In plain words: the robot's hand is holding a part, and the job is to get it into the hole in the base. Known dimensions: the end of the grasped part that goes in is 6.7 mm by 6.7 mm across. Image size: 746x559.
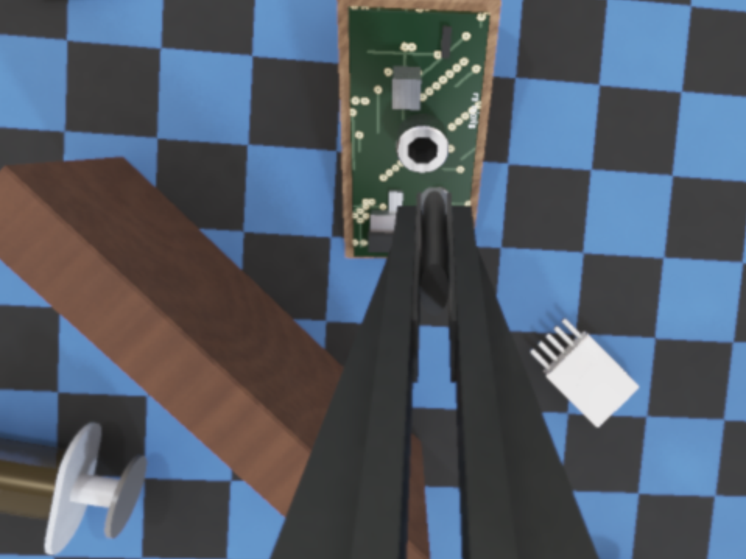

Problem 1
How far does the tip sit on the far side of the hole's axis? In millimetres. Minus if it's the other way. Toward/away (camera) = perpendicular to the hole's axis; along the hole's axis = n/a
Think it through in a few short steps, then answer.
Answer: Tip at (434, 197), hole at (422, 150)
Gap along the axis ≈ 17.9 mm
Pushed straight in, it lands at (431, 159)
Its miss has a component of 9.0 px farther from the camera
Scale that way ≈ 3.4 px/mm
Offset = 9.0 / 3.4 = 2.6 mm
Answer: +2.6

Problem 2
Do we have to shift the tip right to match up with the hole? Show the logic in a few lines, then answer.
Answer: Tip at (434, 197), hole at (422, 150)
Gap along the axis ≈ 17.9 mm
Pushed straight in, it lands at (431, 159)
Its miss has a component of 7.8 px right
Scale that way ≈ 3.89 px/mm
Offset = 7.8 / 3.89 = 2.0 mm
Answer: no

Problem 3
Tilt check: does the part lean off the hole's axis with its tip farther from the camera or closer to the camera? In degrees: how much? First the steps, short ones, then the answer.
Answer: Tip at (434, 197)
30 mm back along its center line: (434, 285)
If it were straight, that would be at (441, 285)
The difference has a component of 0.5 px closer to the camera
At about 4.02 px/mm, that's 0.5 / 4.02 = 0.1 mm
Its back end leans asin(0.1 / 30) = 0° that way
Answer: 0 deg
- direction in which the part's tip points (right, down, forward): [0.00, -0.53, 0.85]
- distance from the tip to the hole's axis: 3.3 mm
